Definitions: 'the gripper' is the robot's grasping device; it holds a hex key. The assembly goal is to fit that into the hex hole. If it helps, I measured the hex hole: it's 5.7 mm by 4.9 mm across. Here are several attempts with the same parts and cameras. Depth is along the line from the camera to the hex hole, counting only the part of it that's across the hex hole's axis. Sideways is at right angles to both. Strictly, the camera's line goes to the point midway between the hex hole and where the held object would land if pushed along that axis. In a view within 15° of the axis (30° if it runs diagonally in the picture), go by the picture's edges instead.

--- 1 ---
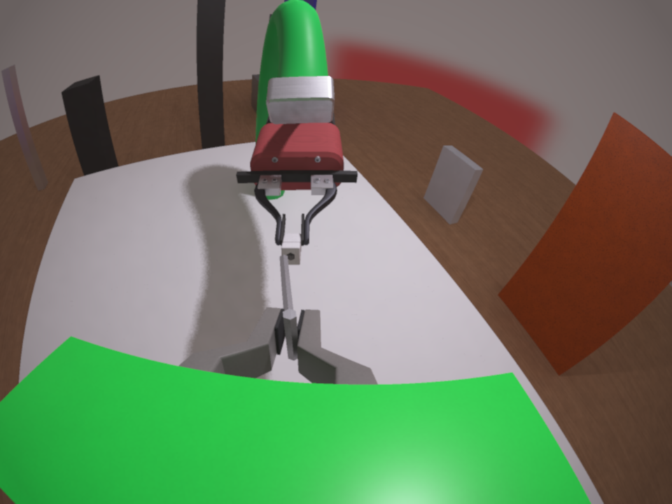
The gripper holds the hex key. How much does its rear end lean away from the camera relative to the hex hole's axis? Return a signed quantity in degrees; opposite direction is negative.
+7
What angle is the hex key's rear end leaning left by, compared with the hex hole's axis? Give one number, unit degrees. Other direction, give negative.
-9

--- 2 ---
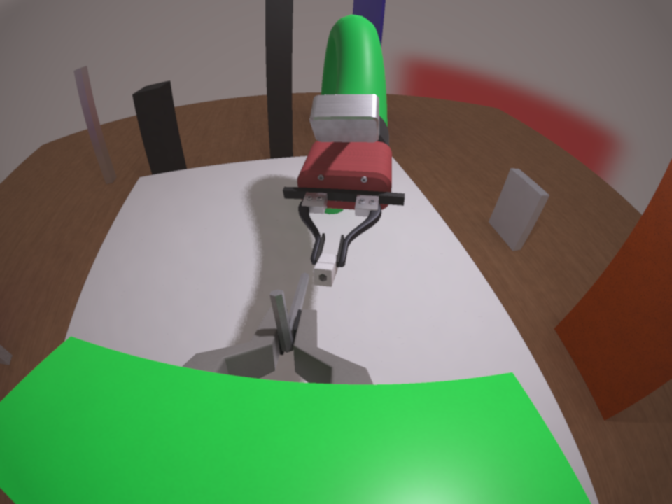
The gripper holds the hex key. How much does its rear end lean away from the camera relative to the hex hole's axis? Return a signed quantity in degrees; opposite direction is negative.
-7
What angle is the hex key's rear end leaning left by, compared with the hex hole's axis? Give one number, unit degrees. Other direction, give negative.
-6

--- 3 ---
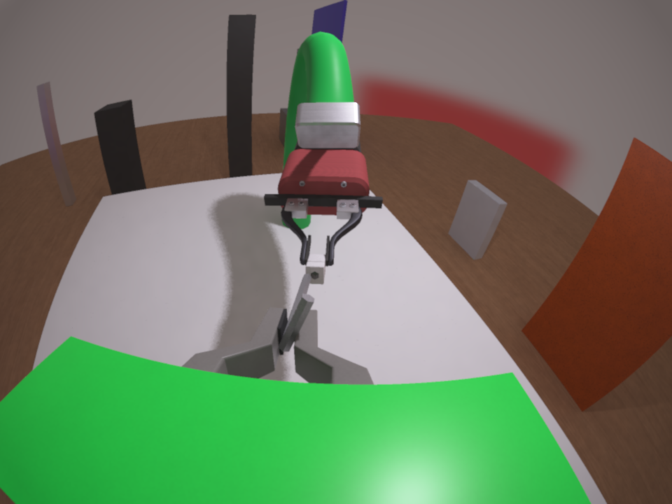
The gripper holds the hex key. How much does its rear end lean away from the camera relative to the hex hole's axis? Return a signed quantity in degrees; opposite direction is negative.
0
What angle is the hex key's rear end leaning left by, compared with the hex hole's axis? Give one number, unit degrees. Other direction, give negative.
+1

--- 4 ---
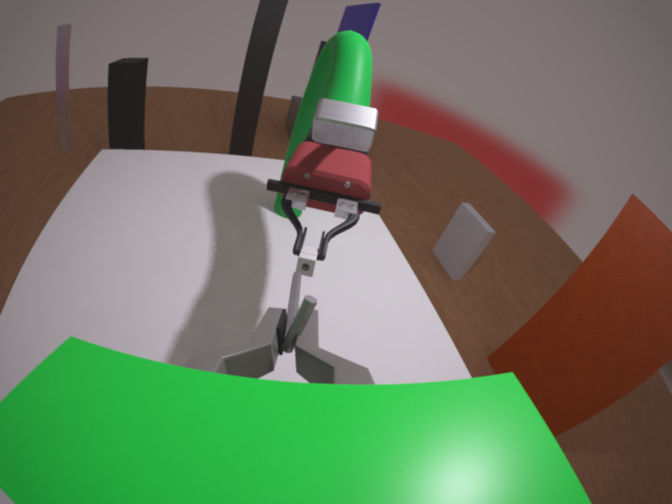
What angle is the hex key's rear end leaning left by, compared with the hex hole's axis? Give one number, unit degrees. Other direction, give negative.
-5
